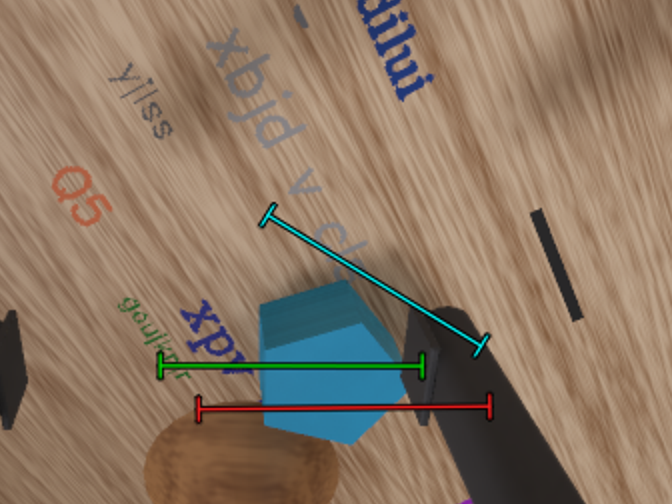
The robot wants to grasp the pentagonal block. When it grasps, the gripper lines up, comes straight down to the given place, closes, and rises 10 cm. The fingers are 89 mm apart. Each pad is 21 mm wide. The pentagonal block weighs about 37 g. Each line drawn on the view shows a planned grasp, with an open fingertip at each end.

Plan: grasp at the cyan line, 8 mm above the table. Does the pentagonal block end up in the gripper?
No
